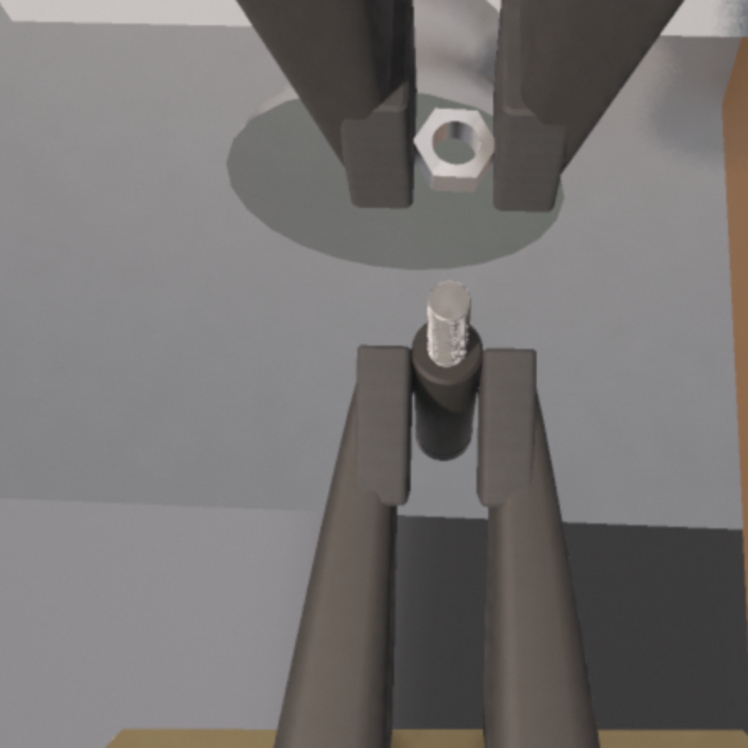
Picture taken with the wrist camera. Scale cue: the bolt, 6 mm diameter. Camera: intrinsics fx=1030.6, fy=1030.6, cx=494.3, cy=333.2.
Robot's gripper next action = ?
Swing the grasped hex nut's back end 3° to the left and 3° further from the camera, pivoting on its leading end. Shift the grasped hex nut 18.8 mm nearer to the camera. Then push it straight on.
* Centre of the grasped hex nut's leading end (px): (453, 159)
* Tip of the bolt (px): (449, 300)
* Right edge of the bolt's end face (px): (471, 301)
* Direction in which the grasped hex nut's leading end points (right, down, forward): [-0.10, 0.28, 0.96]
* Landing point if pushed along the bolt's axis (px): (452, 175)
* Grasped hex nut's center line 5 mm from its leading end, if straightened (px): (454, 140)
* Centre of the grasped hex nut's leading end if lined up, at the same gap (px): (450, 288)
